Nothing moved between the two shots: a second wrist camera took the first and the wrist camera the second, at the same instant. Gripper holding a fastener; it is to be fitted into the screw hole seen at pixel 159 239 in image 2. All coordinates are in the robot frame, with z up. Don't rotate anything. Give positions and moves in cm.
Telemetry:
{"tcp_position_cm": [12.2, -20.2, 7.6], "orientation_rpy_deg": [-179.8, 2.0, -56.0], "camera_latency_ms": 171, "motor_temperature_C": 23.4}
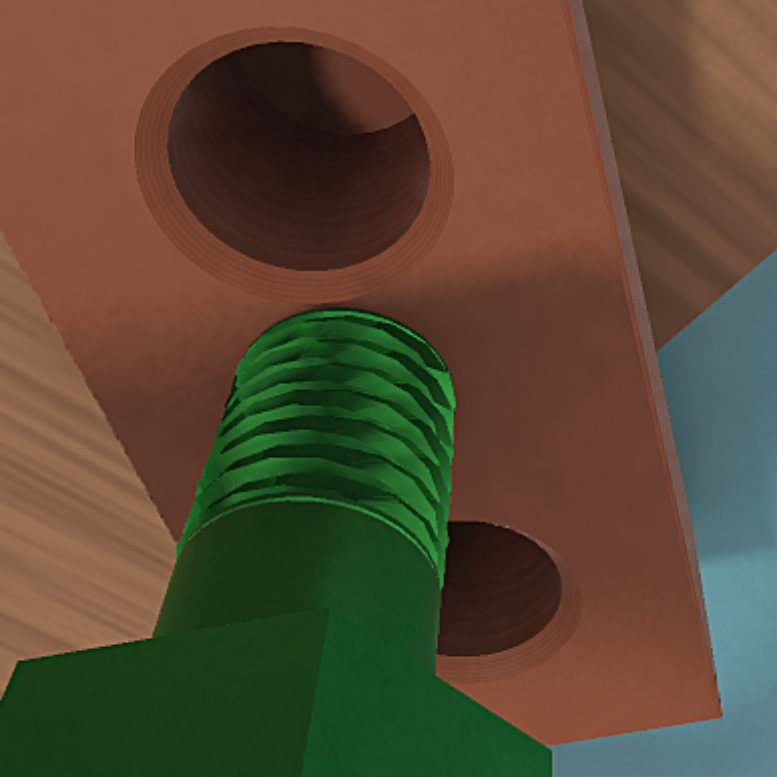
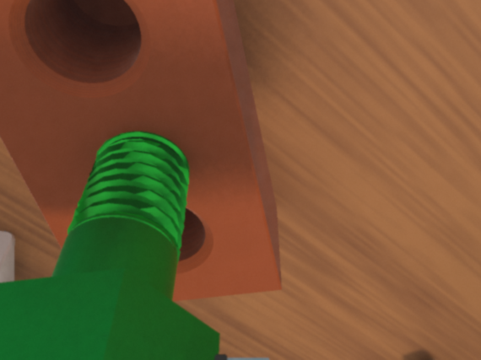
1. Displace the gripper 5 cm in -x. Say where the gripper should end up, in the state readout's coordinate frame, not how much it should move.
[7.2, -20.2, 7.6]
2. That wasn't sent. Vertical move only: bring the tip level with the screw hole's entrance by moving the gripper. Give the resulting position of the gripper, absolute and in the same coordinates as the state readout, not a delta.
[12.2, -20.2, 7.6]
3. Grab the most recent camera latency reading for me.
171 ms
